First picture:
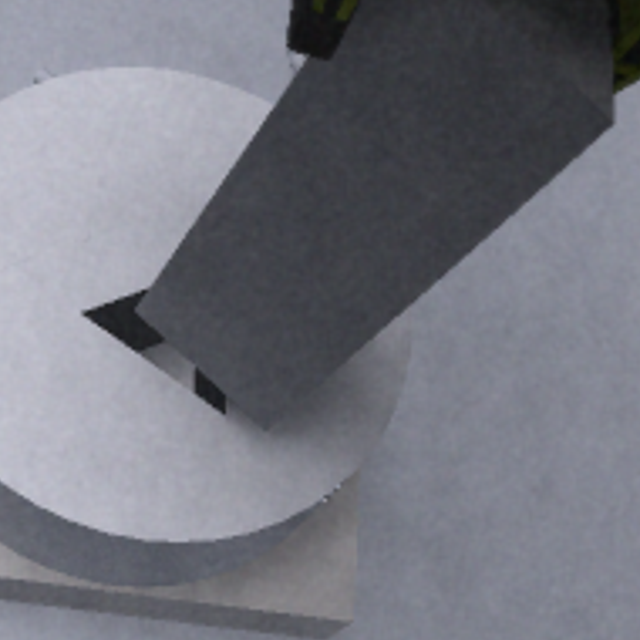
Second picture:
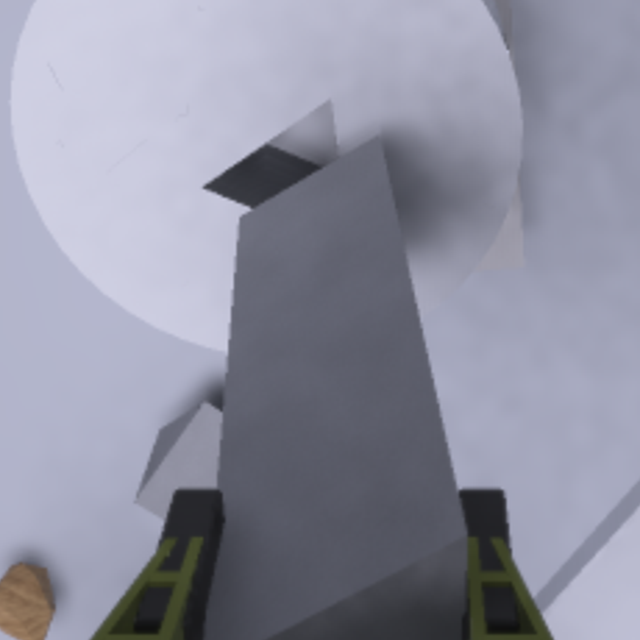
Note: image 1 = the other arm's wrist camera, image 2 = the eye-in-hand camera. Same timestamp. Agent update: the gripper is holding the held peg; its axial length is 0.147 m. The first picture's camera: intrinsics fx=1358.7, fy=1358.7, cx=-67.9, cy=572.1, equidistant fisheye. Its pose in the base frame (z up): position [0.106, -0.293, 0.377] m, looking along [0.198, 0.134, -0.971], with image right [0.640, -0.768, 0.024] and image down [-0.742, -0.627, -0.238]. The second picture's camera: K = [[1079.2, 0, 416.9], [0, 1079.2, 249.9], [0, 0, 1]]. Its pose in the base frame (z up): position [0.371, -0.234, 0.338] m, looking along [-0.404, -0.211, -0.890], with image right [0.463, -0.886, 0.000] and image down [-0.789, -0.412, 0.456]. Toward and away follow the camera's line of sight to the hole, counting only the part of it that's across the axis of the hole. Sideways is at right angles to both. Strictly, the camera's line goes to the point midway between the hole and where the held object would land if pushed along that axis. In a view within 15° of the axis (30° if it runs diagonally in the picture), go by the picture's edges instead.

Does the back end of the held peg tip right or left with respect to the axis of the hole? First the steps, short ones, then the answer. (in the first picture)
Tip at [229, 338]
50 mm back along its center line: [308, 249]
If it were straight, that would be at [283, 242]
The difference has a component of 25.5 px right
At about 4.82 px/mm, that's 25.5 / 4.82 = 5.3 mm
Its back end leans asin(5.3 / 50) = 6° that way, so its tip points left
Final answer: Right
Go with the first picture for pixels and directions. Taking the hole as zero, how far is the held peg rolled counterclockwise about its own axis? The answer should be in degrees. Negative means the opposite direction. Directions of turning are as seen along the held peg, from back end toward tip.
-5
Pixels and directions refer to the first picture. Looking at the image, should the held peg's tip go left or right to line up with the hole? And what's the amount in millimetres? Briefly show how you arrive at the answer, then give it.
Tip at [229, 338], hole at [180, 327]
Gap along the axis ≈ 10.2 mm
Pushed straight in, it lands at [220, 354]
Its miss has a component of 48.4 px right
Scale that way ≈ 4.04 px/mm
Offset = 48.4 / 4.04 = 12.0 mm
Final answer: Left, 12.0 mm
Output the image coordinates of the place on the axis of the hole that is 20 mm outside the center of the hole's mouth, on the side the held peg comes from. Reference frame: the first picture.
[196, 292]
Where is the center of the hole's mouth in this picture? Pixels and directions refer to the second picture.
[294, 180]
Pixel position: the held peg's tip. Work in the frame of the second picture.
[333, 212]
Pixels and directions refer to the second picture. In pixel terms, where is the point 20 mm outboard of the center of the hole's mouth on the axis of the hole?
[286, 211]
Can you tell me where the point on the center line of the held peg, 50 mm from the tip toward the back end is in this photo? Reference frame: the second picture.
[343, 309]
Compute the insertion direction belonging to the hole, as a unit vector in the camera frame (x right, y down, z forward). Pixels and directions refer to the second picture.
[0.00, -0.46, 0.89]
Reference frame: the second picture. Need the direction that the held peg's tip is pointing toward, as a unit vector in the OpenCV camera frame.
[-0.11, -0.45, 0.88]
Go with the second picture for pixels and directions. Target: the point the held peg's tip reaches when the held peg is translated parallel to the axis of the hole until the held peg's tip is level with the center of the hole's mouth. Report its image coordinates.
[336, 196]
